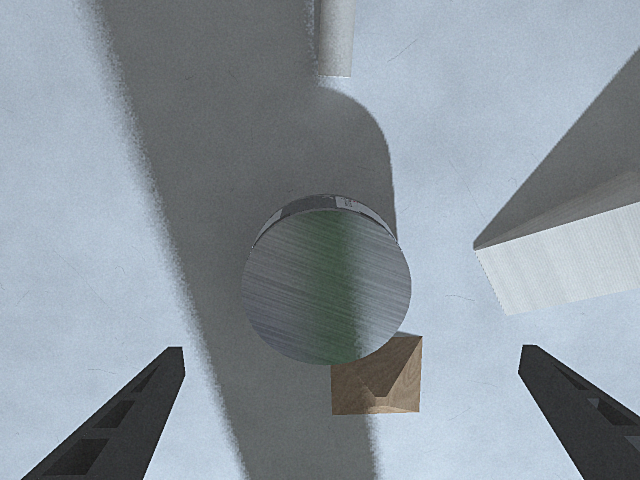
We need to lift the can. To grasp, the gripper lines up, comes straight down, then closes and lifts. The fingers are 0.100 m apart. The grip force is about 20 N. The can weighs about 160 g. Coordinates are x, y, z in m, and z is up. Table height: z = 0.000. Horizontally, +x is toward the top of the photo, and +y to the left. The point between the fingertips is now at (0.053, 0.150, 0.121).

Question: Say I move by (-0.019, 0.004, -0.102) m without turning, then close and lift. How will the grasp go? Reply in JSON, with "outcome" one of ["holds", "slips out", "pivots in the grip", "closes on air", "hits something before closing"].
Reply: {"outcome": "holds"}

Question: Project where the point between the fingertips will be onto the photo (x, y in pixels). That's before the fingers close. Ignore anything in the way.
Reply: (329, 279)

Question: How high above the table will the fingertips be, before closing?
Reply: 0.019 m

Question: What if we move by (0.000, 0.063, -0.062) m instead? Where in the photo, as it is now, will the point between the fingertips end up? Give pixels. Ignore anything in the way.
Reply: (195, 275)

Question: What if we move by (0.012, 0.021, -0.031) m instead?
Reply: (286, 281)

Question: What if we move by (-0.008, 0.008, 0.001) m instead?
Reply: (326, 384)

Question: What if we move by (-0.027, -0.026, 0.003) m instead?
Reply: (434, 441)
